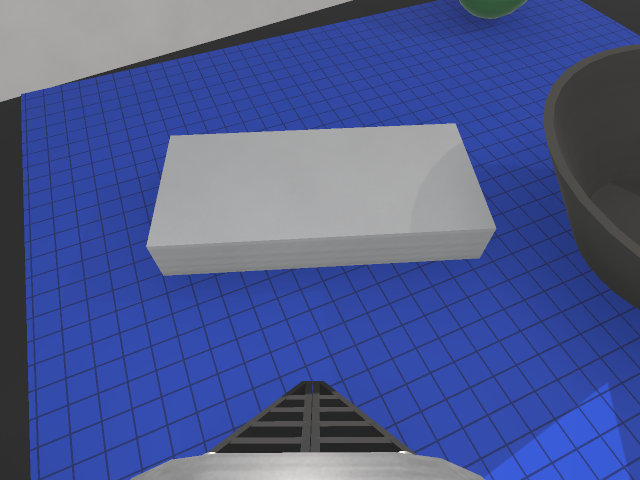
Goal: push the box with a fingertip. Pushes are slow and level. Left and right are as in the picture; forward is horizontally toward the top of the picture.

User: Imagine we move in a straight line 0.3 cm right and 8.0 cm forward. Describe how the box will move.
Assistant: It slides along with almost no turn.
